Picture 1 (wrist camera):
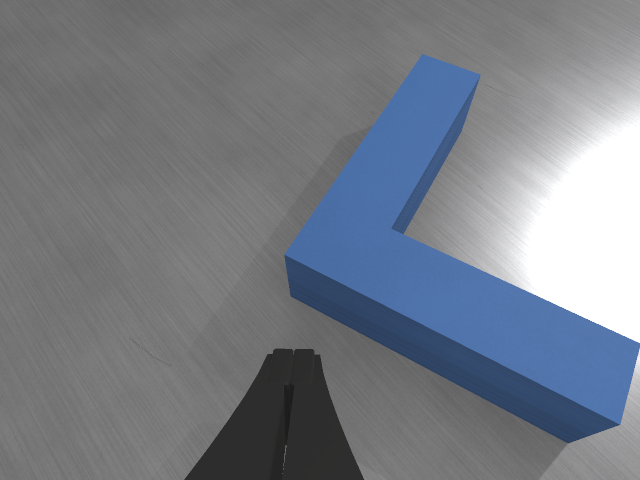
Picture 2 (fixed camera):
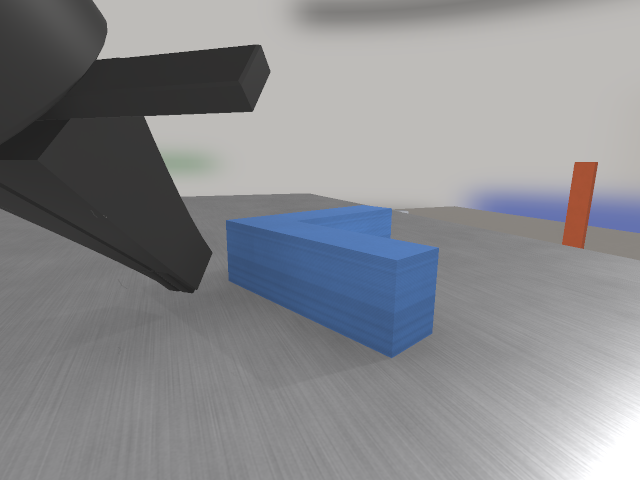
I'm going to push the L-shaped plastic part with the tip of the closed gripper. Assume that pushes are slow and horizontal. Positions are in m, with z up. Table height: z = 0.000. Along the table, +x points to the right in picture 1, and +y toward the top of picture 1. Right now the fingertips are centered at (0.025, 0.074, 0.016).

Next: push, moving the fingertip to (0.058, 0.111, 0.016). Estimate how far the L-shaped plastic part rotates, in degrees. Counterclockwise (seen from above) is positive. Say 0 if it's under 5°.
0

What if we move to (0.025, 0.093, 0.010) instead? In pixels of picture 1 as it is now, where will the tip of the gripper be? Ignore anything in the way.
(296, 326)

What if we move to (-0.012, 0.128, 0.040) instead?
(183, 191)

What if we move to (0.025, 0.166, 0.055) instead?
(295, 75)
